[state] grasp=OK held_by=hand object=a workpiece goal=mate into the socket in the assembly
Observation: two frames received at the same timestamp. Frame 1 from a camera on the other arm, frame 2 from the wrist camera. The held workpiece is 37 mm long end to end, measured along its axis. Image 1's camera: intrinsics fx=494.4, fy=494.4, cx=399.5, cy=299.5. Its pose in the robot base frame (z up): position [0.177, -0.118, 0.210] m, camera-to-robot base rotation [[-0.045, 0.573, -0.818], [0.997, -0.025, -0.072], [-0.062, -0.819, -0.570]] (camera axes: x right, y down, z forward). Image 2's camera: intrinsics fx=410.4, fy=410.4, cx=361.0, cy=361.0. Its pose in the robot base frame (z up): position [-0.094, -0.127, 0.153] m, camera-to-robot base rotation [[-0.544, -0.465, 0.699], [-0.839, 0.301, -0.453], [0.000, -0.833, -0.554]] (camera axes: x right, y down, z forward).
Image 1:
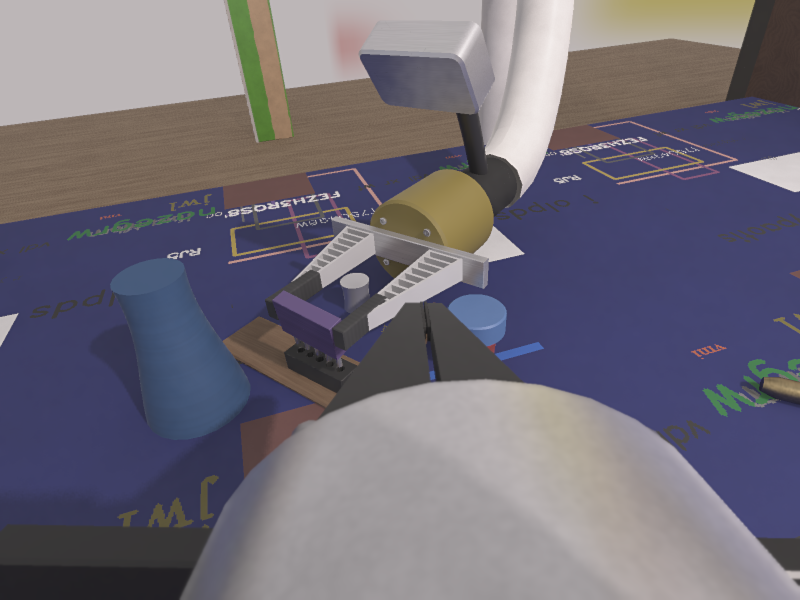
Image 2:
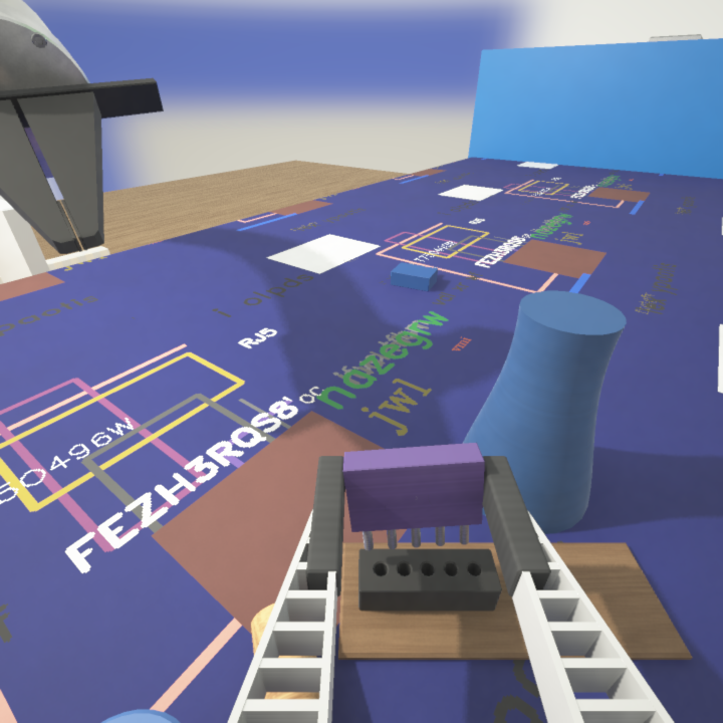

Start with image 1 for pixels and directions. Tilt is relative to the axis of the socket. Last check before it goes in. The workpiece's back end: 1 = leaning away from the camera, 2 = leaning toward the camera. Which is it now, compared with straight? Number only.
2
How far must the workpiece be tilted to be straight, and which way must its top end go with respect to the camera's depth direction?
10 degrees, top end away from the camera
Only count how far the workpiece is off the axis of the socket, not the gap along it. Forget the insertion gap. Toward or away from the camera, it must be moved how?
Away from the camera
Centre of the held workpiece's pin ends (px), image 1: (318, 353)
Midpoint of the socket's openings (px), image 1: (320, 358)
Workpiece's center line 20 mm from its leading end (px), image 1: (311, 330)
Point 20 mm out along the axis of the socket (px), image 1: (314, 332)
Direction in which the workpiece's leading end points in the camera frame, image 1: [0.07, 0.71, 0.70]
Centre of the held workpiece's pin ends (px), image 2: (416, 543)
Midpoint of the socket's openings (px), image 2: (427, 568)
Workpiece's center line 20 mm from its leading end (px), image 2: (413, 498)
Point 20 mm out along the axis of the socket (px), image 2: (433, 533)
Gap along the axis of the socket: 9 mm
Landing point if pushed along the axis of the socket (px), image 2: (414, 558)
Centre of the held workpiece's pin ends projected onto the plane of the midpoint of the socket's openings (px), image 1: (320, 364)
